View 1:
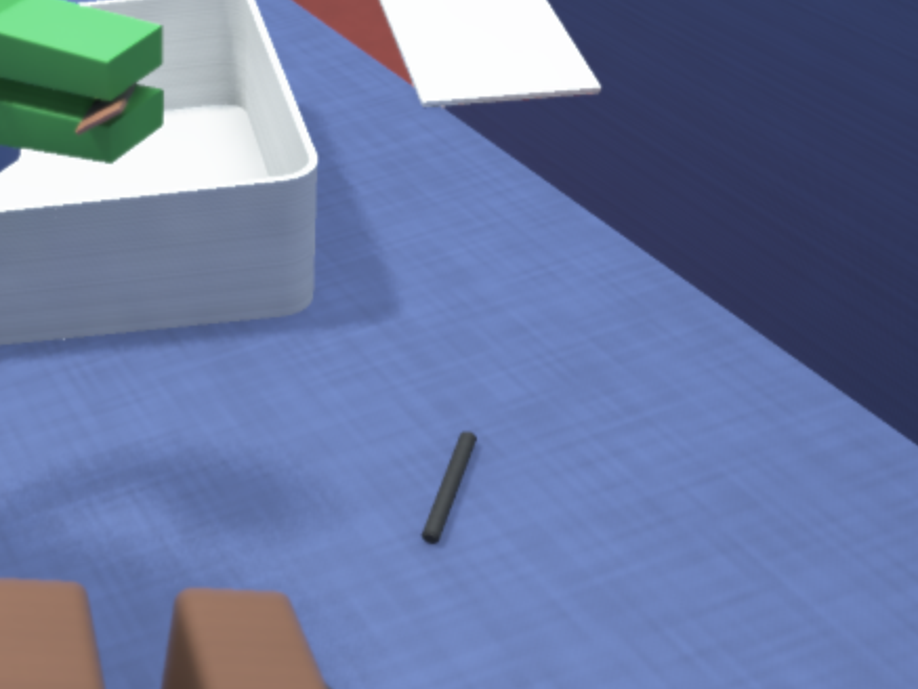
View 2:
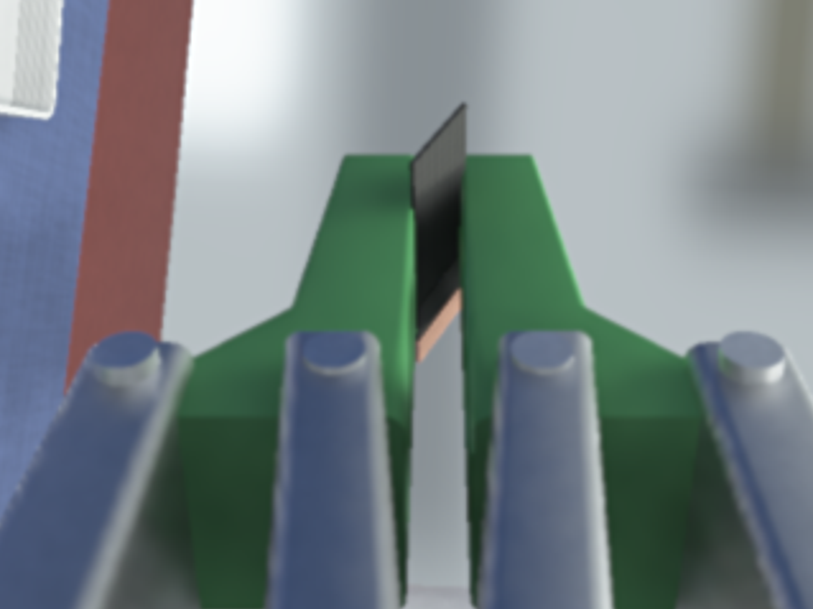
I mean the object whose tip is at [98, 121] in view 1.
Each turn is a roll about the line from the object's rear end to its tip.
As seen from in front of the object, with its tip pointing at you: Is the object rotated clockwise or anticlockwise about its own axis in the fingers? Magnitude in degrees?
31 degrees anticlockwise
